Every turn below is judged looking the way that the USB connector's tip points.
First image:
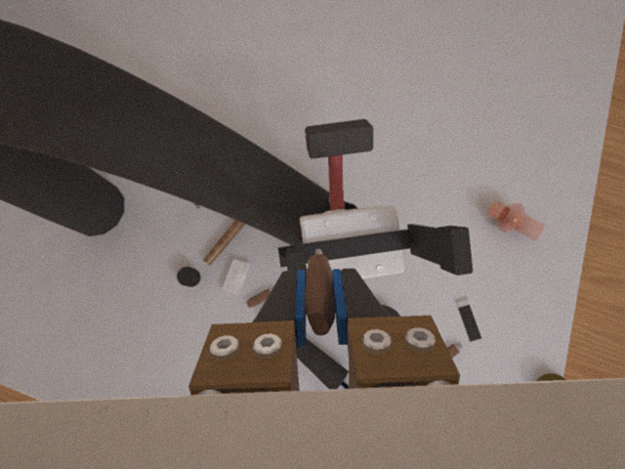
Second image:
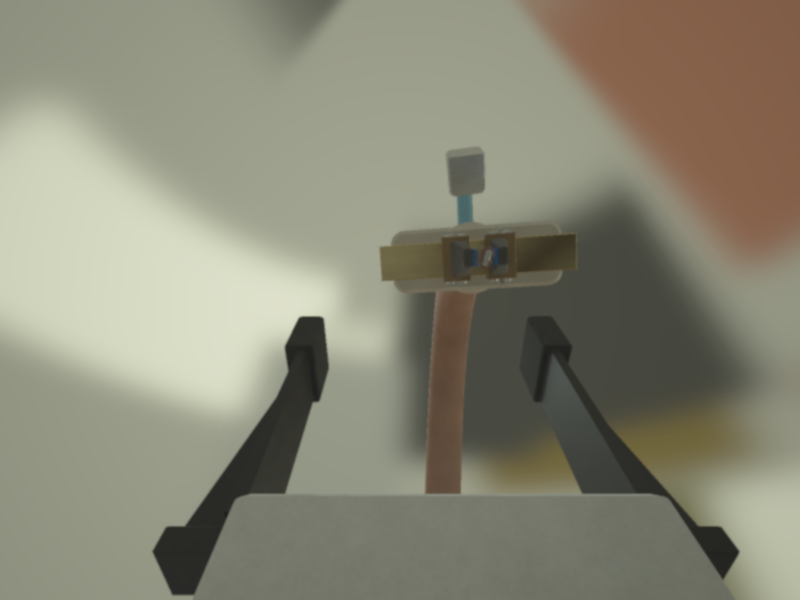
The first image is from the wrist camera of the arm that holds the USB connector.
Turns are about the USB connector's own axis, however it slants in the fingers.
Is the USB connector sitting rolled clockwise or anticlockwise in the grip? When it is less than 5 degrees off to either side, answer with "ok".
anticlockwise
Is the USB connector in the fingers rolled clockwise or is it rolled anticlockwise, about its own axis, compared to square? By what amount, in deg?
anticlockwise, 18 degrees
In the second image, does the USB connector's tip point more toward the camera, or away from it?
toward
